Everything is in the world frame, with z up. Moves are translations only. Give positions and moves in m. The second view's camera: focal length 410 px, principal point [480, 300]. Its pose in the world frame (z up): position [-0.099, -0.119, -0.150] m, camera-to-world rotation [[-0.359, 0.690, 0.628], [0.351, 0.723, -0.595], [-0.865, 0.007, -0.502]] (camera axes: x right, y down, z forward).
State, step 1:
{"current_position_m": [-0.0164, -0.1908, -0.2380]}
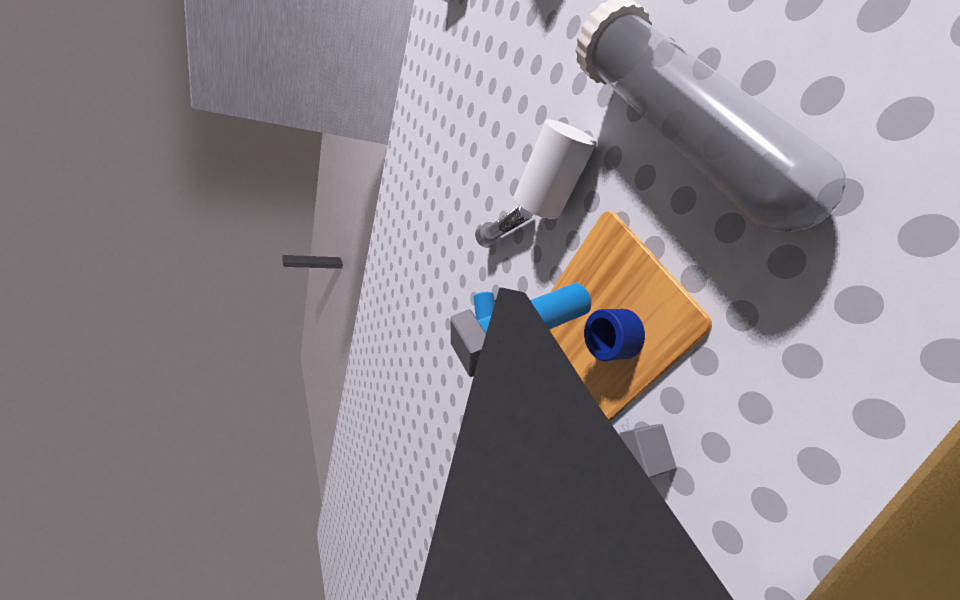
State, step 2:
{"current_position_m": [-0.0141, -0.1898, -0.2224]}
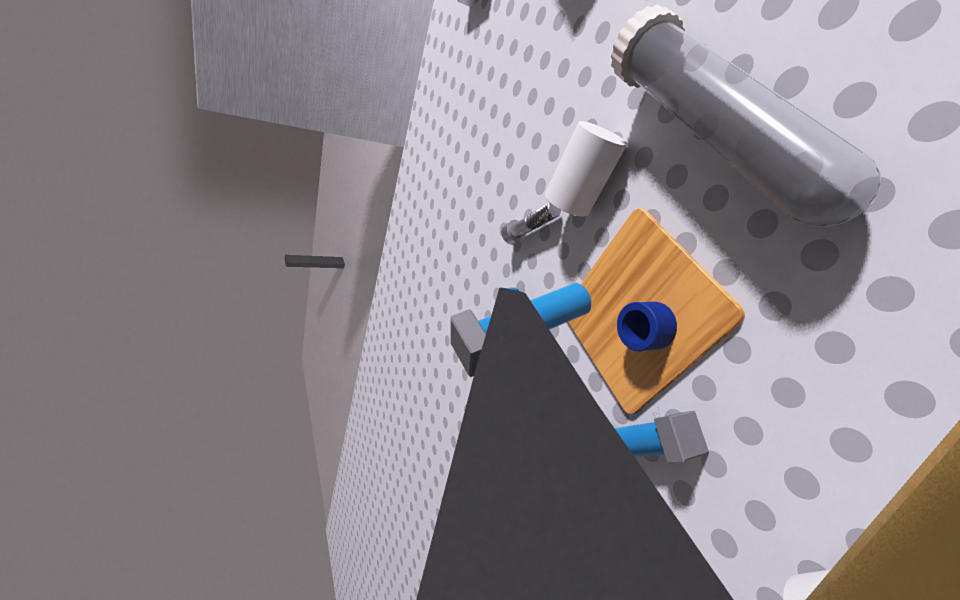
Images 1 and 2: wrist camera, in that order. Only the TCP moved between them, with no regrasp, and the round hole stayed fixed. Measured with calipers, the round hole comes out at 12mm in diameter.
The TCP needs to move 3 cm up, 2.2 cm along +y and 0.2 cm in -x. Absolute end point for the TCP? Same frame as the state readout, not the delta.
[-0.0161, -0.1678, -0.1924]
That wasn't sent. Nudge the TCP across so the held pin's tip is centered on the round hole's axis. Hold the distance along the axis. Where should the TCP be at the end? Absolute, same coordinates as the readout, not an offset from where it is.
[-0.0088, -0.1805, -0.2224]
